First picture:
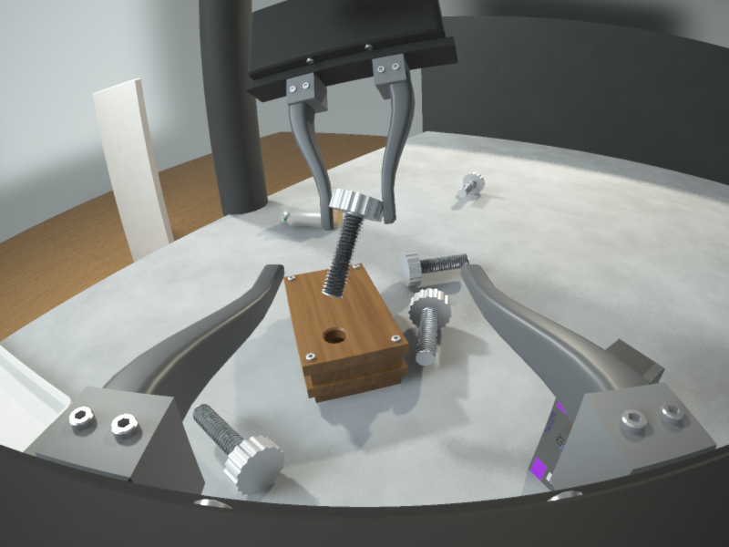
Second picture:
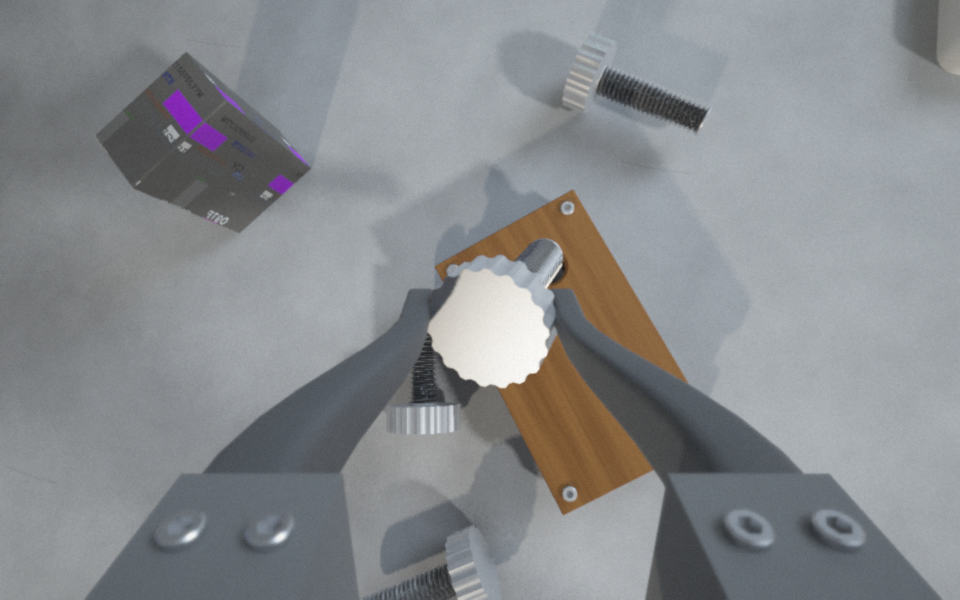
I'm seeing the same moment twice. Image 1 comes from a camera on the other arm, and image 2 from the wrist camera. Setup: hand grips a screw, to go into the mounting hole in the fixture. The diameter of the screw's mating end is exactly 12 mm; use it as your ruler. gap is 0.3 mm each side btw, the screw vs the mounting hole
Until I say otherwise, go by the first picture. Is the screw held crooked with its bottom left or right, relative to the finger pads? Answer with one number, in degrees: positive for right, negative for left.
-21

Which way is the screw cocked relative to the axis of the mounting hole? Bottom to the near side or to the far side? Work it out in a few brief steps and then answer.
If it were straight, the screw would be seen about 58° from end-on
It's seen about 83° from end-on
Its back end leans 83 - 58 = 25° to the far side, so its bottom points to the near side
Answer: near side

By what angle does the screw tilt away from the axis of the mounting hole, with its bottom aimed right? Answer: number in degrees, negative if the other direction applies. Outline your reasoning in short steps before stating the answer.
Bottom at x=331, y=295
50 mm back along its center line: x=358, y=204
If it were straight, that would be at x=322, y=206
The difference has a component of 37.7 px right
At about 2.0 px/mm, that's 37.7 / 2.0 = 18.8 mm
Its back end leans asin(18.8 / 50) = 22° that way, so its bottom points left
Answer: -22

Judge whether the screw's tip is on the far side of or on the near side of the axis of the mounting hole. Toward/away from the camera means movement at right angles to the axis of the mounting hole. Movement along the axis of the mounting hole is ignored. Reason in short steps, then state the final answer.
Bottom at x=331, y=295, mounting hole at x=335, y=335
Gap along the axis ≈ 25.4 mm
Pushed straight in, it lands at x=336, y=333
Its miss has a component of 1.7 px to the far side
Scale that way ≈ 1.09 px/mm
Offset = 1.7 / 1.09 = 1.6 mm
Answer: far side

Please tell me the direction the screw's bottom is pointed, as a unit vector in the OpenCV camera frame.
[-0.28, 0.96, 0.06]

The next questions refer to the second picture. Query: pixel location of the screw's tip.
x=544, y=256

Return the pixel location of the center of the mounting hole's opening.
x=547, y=266

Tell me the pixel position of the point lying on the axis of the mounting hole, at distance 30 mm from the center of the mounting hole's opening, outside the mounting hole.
x=544, y=246

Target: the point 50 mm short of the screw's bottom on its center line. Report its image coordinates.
x=490, y=322

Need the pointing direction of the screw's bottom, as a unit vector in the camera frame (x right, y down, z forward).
[0.35, -0.38, 0.86]

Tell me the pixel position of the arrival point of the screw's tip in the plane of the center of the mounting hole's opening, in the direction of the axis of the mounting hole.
x=546, y=271

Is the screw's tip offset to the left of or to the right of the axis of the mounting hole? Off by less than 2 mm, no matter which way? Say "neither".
neither

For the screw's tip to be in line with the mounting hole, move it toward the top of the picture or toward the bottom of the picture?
up

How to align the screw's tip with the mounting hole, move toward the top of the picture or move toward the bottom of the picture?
up
